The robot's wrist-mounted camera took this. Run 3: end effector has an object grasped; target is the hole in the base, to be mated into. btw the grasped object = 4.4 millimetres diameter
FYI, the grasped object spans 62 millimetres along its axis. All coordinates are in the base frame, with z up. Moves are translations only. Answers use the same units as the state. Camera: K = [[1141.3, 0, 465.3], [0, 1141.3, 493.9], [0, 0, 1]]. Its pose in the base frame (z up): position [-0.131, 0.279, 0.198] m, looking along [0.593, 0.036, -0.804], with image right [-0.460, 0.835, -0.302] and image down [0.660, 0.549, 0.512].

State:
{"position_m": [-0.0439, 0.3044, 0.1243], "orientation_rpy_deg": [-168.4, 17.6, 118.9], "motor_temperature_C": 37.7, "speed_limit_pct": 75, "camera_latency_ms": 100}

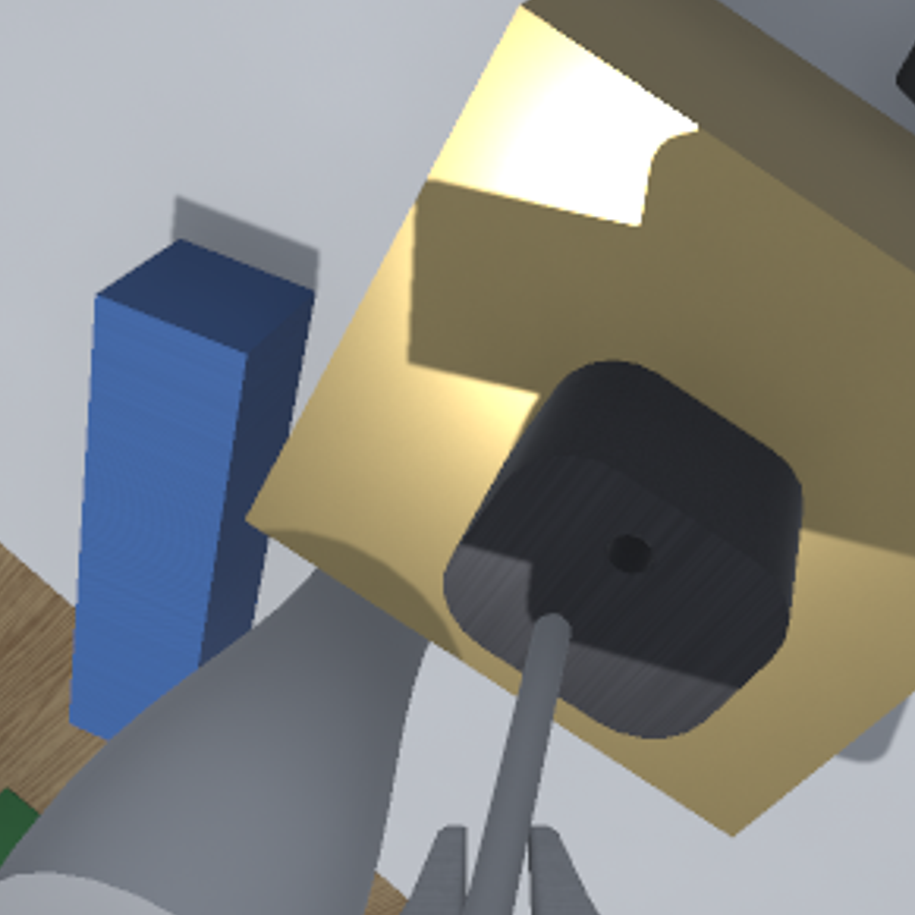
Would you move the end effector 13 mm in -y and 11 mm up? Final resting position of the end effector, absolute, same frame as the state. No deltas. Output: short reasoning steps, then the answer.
Now at [-0.0439, 0.3044, 0.1243]
Move by [0.0000, -0.0130, 0.0110]
x: -0.0439 + 0.0000 = -0.0439
y: 0.3044 - 0.0130 = 0.2914
z: 0.1243 + 0.0110 = 0.1353
Answer: [-0.0439, 0.2914, 0.1353]
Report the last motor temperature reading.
37.7 C
